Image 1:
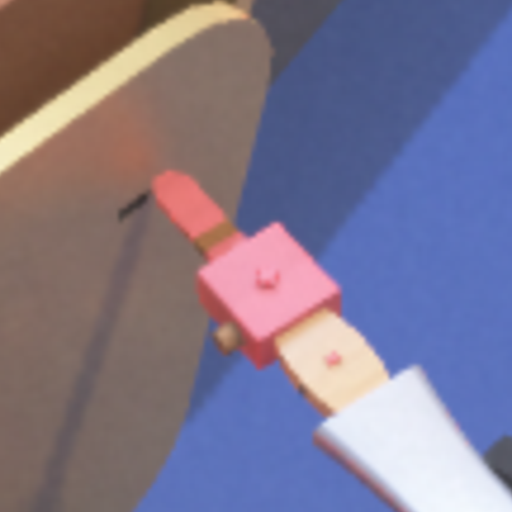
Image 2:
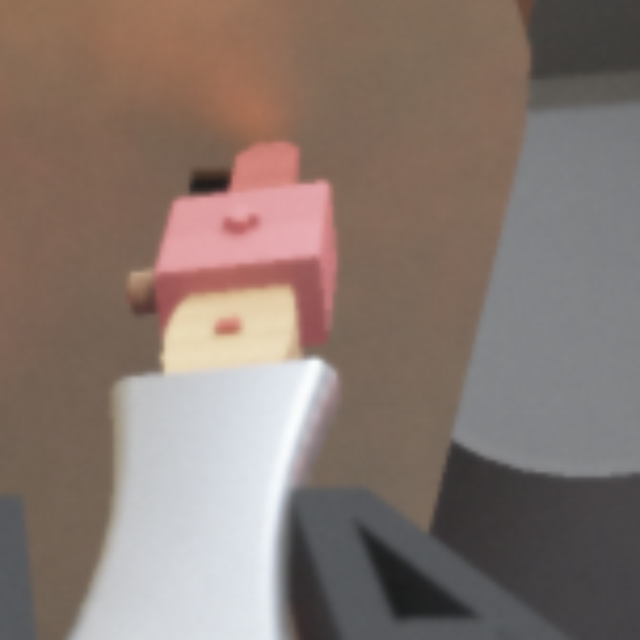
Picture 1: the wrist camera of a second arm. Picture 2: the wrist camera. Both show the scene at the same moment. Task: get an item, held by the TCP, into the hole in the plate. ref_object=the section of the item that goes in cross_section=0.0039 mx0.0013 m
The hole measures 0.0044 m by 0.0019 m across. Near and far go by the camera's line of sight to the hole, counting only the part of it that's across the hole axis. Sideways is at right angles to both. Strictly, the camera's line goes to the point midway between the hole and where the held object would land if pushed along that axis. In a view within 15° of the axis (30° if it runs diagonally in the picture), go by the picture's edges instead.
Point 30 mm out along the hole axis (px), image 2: (294, 420)
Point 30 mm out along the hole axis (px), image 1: (373, 383)
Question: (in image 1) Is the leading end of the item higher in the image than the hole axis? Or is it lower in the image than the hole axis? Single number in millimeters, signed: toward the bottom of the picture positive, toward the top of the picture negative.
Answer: -3.9
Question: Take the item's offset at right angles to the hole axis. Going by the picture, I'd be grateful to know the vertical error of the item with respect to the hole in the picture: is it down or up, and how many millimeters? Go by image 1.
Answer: Up, 3.9 mm
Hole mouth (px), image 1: (133, 206)
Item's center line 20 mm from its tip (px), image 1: (285, 314)
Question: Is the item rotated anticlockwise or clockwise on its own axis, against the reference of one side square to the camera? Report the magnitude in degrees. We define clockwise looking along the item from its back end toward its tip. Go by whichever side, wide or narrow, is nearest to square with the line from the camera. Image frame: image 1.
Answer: Unclear from this view: somewhere between 38.0° clockwise and 17.0° anticlockwise. I'd look again from closer, or from another side.
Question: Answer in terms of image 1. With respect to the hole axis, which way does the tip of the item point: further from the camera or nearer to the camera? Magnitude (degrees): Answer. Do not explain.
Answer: 7.8° further
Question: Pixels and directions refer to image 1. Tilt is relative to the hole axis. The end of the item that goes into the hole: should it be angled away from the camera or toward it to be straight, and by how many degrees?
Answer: Toward the camera, 7.8°
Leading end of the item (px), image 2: (270, 147)
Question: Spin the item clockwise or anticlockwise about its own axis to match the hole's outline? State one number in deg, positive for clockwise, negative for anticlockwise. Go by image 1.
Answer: 13.9
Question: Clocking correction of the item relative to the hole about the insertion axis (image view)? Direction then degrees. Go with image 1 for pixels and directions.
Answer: CW 13.9 deg
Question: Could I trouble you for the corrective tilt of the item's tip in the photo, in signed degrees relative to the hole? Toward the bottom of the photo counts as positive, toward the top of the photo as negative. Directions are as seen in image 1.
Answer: +10.4°
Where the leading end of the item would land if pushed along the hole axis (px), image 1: (155, 173)
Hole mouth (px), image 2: (223, 182)
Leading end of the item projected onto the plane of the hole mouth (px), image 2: (269, 143)
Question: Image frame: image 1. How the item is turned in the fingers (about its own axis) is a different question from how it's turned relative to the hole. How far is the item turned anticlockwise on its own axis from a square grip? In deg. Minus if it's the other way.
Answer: 11.4
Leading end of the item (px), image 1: (161, 177)
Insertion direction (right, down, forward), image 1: [-0.66, -0.59, 0.46]
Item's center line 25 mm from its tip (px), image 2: (236, 332)
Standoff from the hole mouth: 0.7 mm
